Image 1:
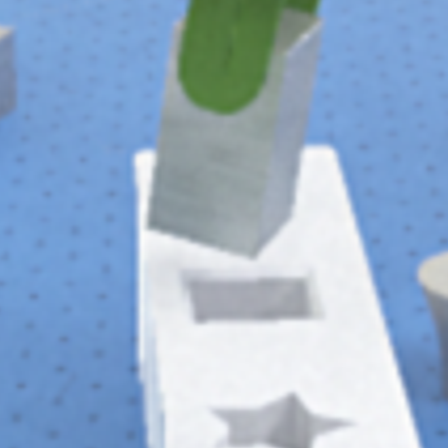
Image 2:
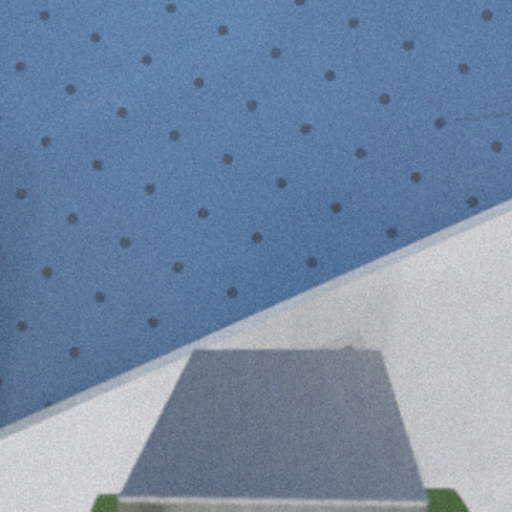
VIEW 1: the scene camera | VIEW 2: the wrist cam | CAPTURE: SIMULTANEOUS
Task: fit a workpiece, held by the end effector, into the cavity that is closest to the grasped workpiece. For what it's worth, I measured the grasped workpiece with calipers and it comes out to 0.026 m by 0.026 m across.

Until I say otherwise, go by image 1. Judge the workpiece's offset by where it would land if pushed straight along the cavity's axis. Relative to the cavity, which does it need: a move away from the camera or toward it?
away

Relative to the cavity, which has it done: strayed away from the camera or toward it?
toward

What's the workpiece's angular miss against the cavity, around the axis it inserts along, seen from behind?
24 degrees clockwise

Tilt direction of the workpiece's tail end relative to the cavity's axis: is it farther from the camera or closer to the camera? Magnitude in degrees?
closer, 3°

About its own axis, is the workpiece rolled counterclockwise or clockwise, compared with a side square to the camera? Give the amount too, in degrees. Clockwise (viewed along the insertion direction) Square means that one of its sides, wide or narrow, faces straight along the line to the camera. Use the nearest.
clockwise, 16°

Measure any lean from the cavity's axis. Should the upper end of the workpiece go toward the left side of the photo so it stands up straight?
Yes
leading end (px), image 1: (219, 224)
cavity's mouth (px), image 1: (250, 293)
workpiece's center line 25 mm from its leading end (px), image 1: (234, 120)
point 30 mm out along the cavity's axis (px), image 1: (250, 168)
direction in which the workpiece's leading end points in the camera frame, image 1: [-0.13, 0.90, 0.41]
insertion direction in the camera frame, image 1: [0.01, 0.93, 0.36]
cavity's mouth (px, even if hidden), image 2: (310, 459)
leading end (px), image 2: (287, 440)
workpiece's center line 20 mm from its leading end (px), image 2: (283, 503)
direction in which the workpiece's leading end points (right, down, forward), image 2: [0.08, -0.04, 1.00]
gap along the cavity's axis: 17.1 mm
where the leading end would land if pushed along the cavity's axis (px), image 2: (290, 418)
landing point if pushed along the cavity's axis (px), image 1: (219, 295)
